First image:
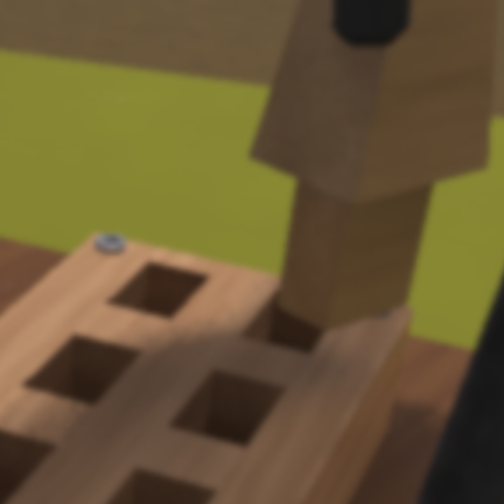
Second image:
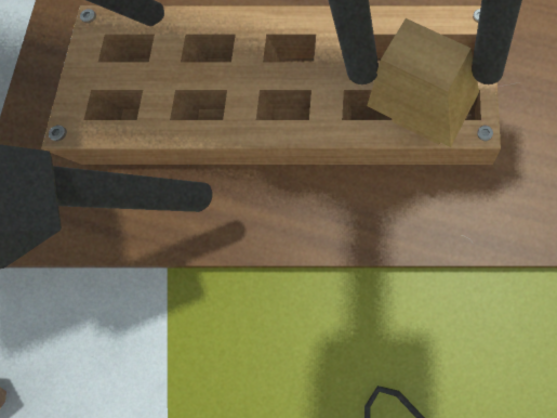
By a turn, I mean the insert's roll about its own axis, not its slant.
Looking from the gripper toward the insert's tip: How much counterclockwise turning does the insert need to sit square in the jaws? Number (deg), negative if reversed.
27
